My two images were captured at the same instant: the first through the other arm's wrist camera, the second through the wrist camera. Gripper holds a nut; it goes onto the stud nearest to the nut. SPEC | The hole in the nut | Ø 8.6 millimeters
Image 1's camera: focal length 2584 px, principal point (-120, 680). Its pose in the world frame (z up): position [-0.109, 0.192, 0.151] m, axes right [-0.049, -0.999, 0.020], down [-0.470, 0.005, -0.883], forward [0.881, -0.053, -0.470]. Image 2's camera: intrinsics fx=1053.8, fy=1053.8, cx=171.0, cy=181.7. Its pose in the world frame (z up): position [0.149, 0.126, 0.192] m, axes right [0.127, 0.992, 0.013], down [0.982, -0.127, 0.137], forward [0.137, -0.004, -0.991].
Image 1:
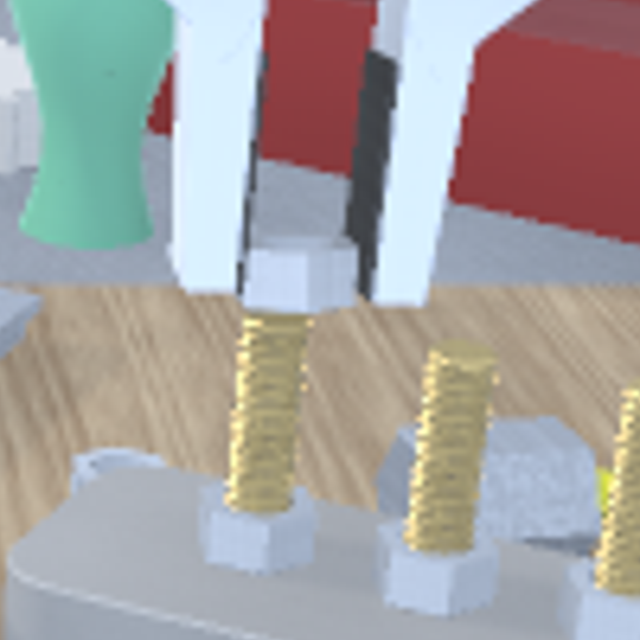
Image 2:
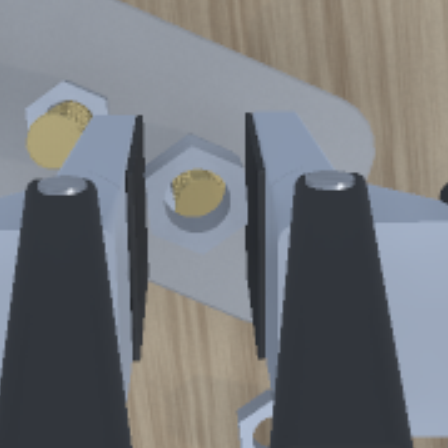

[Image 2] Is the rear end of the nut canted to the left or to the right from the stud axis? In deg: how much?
right, 3 degrees
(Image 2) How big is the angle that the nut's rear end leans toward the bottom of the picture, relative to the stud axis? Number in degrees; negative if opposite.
8
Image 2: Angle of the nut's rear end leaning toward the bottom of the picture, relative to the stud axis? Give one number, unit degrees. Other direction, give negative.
8
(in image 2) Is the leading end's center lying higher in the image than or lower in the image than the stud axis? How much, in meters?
higher, 0.003 m
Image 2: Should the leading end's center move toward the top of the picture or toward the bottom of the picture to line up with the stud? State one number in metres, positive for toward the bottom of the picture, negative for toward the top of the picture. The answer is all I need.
0.003
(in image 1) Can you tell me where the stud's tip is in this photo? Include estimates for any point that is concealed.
(276, 316)
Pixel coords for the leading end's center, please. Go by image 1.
(293, 301)
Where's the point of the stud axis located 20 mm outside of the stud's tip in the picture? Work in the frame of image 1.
(293, 147)
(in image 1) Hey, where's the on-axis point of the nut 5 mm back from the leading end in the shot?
(295, 258)
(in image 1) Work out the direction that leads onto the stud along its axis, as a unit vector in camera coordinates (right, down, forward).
[-0.02, 0.88, 0.47]
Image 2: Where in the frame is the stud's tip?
(203, 205)
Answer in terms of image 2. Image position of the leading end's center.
(193, 186)
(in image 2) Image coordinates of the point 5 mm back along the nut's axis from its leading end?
(196, 197)
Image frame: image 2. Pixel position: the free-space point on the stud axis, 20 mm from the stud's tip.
(210, 232)
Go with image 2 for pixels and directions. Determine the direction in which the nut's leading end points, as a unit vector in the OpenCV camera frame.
[-0.06, -0.28, 0.96]
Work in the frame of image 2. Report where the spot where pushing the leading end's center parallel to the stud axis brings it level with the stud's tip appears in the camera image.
(192, 183)
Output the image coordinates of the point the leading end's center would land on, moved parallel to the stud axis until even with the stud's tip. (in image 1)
(291, 325)
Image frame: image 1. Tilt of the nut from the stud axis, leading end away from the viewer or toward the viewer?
toward
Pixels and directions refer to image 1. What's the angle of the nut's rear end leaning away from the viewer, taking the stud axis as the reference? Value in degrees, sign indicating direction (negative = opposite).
8
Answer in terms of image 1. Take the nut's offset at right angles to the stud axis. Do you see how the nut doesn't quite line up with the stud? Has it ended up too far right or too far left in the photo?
It's ended up too far right.
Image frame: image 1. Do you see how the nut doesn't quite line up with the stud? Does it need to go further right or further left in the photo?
It needs to go further left.
